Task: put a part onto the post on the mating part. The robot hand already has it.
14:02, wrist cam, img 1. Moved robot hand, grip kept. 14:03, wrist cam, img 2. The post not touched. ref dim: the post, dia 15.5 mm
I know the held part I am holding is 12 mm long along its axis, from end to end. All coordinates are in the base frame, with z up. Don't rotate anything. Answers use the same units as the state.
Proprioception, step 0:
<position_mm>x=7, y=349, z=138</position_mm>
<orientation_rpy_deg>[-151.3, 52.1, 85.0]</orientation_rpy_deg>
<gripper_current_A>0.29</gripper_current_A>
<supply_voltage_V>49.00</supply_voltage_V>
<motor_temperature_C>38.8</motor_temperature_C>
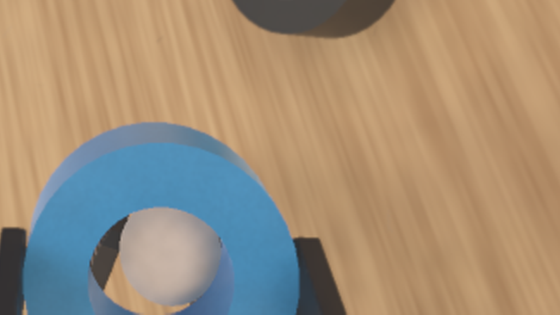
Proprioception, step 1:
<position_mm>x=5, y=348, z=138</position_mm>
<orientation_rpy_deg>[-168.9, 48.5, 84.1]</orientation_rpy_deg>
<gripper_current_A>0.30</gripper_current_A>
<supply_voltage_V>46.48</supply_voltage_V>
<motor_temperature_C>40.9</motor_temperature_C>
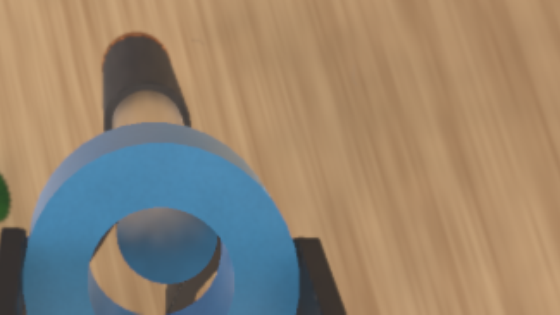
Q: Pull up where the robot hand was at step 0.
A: x=7, y=349, z=138
